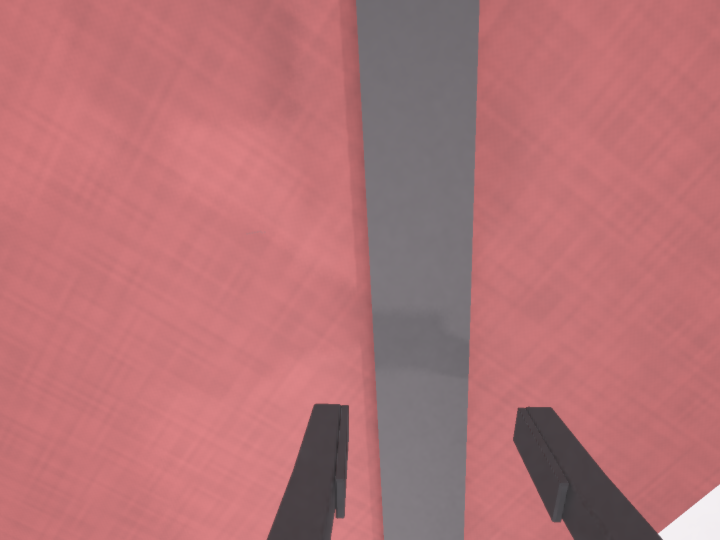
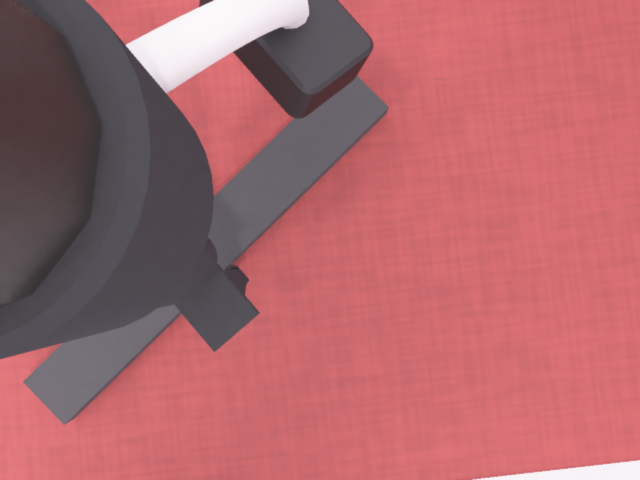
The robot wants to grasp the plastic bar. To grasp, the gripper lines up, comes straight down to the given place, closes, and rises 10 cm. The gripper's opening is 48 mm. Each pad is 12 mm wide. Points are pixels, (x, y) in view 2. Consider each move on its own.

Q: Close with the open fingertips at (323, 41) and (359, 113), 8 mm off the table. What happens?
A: A finger hits the plastic bar on the way in.

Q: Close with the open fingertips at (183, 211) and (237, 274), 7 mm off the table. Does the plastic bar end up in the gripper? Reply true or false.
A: true

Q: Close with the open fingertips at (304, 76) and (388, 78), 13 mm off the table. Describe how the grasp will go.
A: It slips out as the fingers close.

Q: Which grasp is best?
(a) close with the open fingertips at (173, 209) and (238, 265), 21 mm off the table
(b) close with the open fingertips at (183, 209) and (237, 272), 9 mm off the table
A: (b)

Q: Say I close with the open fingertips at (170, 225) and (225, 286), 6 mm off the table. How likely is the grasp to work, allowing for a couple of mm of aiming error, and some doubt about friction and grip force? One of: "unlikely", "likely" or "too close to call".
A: likely

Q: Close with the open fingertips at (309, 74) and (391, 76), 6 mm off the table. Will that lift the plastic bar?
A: No
